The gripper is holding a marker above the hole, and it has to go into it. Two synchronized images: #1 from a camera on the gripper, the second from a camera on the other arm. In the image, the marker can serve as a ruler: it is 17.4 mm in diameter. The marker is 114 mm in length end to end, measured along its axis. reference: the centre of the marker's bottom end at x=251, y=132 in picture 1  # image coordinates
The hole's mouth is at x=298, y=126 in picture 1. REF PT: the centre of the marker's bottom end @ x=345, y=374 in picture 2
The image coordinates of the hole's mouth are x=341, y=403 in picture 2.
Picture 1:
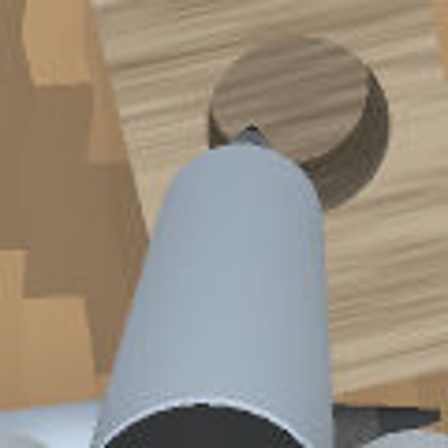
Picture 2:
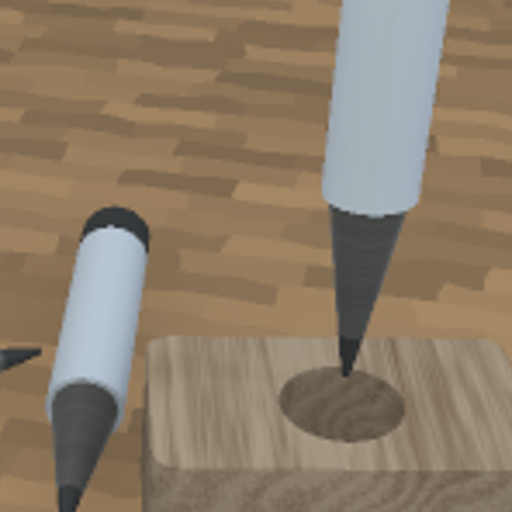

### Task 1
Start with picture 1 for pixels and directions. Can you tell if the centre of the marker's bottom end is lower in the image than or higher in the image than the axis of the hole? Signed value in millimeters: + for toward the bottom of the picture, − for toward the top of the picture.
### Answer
0.1
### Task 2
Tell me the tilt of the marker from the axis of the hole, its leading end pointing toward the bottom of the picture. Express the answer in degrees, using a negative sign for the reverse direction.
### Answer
-1
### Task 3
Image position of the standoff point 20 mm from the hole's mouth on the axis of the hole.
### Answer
x=308, y=164
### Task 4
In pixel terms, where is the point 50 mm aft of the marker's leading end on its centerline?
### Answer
x=236, y=259
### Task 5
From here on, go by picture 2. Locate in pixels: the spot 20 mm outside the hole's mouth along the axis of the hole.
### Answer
x=355, y=317
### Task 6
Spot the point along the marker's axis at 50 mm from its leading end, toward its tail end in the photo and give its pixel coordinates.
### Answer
x=377, y=134
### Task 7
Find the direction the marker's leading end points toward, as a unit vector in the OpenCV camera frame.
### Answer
[0.01, 0.79, 0.62]
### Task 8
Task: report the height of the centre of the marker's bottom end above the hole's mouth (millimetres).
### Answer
2.5 mm
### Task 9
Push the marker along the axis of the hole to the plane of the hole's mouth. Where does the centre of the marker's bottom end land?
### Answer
x=344, y=384
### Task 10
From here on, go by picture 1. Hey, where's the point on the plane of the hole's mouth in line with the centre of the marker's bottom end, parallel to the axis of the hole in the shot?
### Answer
x=251, y=128
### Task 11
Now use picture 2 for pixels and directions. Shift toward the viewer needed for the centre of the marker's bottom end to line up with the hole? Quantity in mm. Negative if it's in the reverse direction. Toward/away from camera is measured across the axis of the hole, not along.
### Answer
6.3
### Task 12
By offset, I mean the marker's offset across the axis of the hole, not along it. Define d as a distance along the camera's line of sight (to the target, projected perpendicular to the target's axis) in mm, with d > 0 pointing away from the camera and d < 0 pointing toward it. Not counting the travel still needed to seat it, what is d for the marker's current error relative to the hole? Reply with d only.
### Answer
6.3
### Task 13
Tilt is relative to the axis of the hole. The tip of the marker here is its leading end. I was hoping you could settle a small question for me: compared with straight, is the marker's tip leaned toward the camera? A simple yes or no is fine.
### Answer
Yes
